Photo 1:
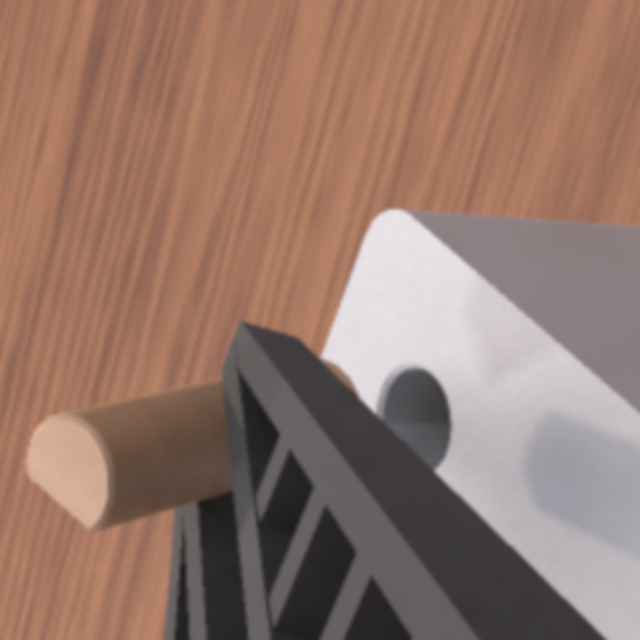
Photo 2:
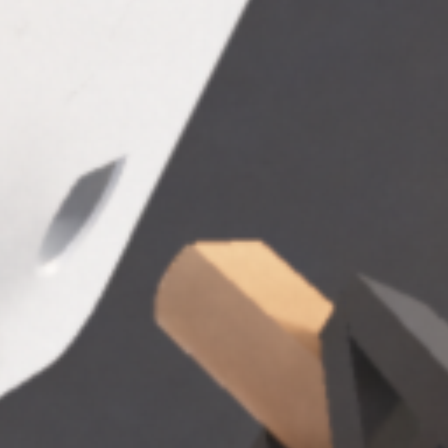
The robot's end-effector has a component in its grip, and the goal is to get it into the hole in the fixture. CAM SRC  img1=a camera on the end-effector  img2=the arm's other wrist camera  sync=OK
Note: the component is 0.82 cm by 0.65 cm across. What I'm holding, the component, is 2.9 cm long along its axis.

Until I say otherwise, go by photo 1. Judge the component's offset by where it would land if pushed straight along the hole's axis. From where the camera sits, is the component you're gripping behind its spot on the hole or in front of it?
Behind

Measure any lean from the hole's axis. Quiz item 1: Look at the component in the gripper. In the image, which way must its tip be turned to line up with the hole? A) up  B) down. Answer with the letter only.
B

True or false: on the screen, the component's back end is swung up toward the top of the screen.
False

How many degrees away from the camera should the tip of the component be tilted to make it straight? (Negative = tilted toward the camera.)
-17°

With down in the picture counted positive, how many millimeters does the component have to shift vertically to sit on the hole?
1 mm
